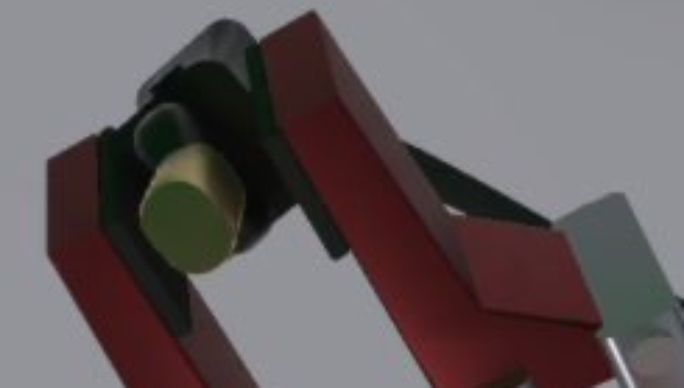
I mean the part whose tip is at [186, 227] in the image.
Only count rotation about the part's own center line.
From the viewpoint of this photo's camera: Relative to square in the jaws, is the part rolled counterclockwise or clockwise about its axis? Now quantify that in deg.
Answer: Counterclockwise, 12°

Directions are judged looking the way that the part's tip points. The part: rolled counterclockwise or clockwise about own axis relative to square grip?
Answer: Clockwise
